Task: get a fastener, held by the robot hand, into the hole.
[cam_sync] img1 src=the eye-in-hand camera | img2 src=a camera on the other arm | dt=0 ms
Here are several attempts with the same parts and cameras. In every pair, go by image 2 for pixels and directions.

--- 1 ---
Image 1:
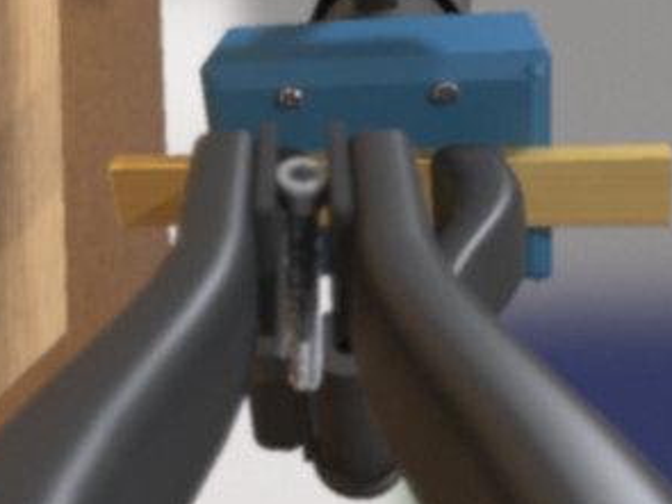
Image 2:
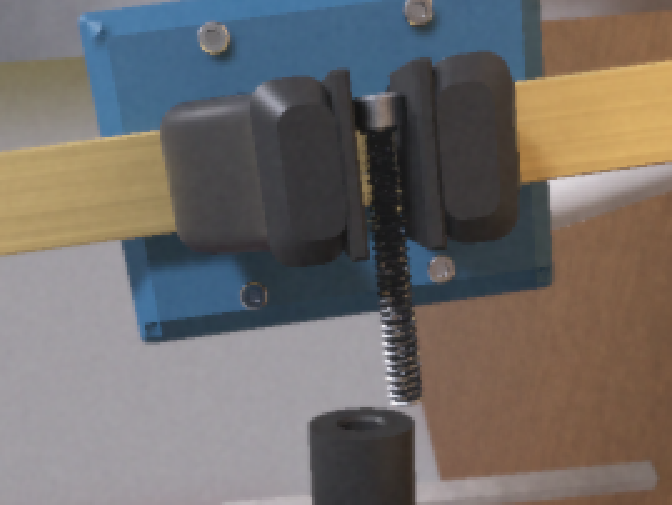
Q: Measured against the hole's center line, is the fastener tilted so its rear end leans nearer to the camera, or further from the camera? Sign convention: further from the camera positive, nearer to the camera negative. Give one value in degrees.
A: -1

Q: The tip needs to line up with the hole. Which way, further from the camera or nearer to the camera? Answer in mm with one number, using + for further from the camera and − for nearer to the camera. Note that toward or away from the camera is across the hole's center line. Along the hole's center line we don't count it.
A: -6
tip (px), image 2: [406, 401]
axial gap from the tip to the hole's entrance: 0 mm

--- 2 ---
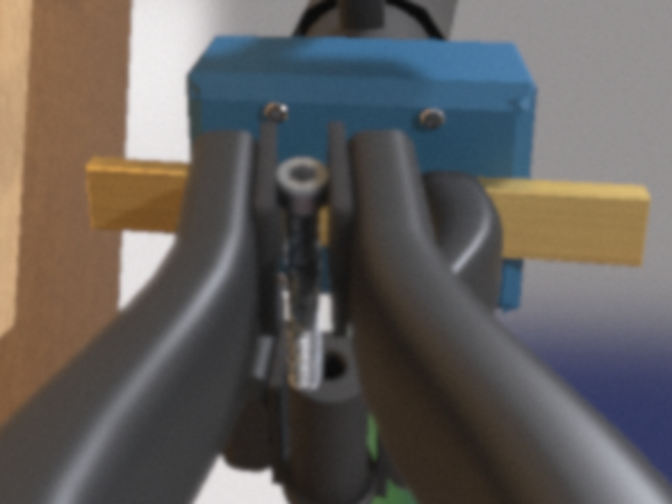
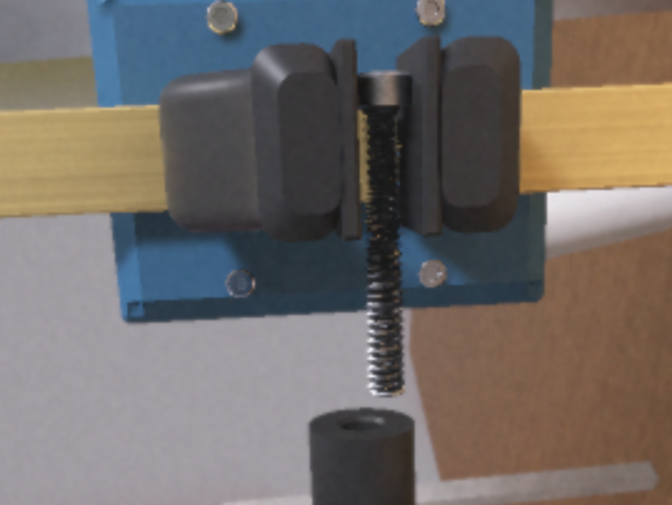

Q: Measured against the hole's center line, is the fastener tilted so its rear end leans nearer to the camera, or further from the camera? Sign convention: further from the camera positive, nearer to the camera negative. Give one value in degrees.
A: 0

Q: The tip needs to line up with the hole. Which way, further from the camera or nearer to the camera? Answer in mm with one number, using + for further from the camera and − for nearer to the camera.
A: -4
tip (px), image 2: [386, 392]
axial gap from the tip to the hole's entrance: 2 mm

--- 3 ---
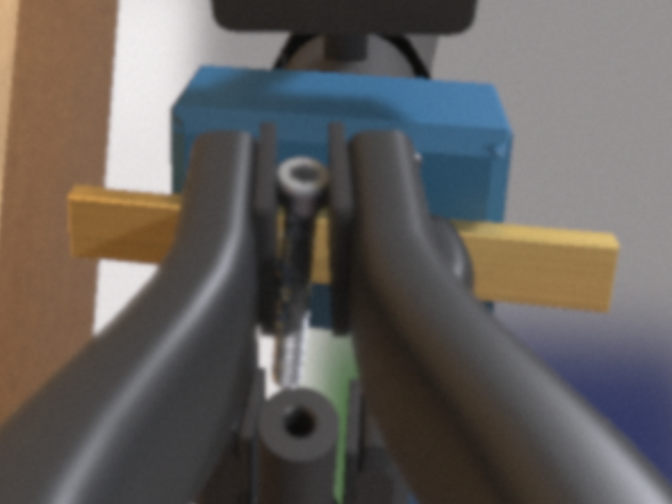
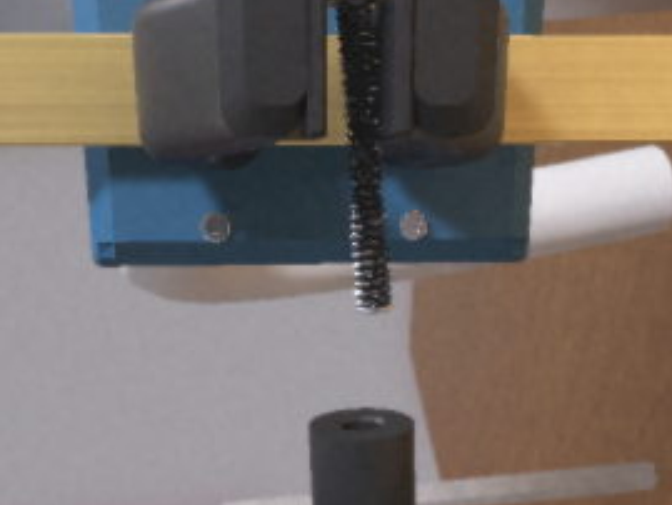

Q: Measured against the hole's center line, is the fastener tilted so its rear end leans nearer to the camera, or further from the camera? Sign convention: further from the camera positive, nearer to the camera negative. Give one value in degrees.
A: 0

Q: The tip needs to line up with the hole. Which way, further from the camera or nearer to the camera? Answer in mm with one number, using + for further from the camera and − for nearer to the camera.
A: -2
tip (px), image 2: [374, 310]
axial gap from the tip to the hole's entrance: 11 mm

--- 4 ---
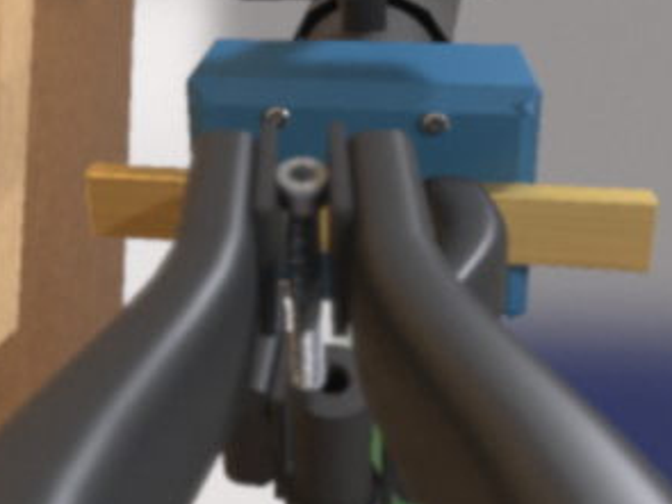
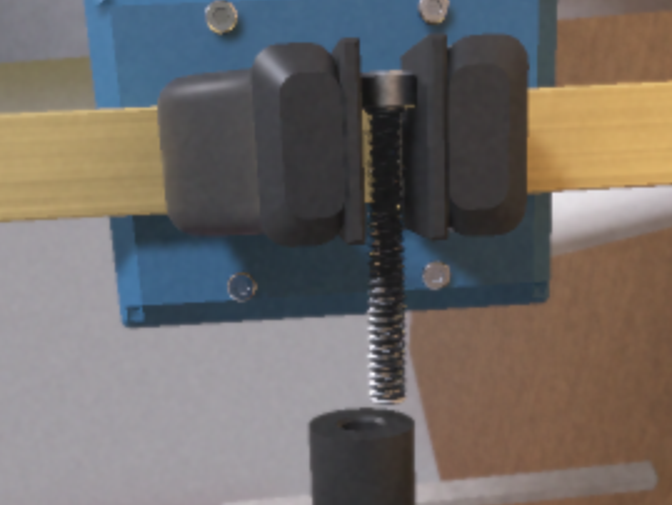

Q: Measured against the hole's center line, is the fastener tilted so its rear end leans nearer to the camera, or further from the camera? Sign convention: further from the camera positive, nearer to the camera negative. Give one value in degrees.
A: 0

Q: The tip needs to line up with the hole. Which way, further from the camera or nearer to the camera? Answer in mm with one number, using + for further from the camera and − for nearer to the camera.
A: -2
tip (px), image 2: [387, 400]
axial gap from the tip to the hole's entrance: 2 mm
